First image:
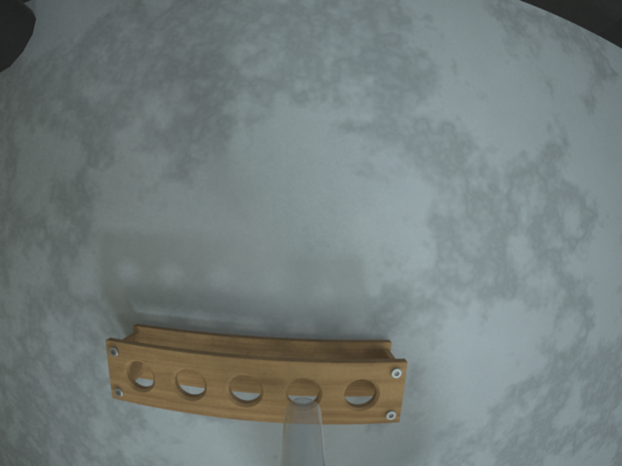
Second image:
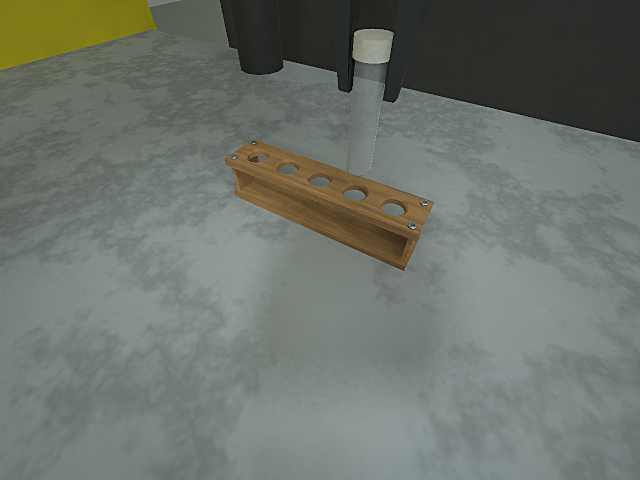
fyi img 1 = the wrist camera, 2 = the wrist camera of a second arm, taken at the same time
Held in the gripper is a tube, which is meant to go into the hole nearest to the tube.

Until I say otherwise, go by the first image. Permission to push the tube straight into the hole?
Yes. It's lined up and straight, so guide it straight in.
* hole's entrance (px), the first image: [302, 394]
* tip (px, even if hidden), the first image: [302, 411]
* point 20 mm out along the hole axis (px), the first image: [302, 414]
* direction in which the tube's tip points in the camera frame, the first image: [-0.02, 0.01, 1.00]
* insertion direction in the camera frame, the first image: [-0.02, 0.01, 1.00]
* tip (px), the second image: [358, 169]
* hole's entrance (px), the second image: [355, 191]
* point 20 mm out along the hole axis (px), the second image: [357, 167]
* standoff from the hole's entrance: 18.2 mm
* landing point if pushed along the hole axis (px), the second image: [355, 191]
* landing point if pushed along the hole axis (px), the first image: [303, 393]

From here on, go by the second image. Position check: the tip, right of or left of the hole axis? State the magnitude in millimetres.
0.3 mm right
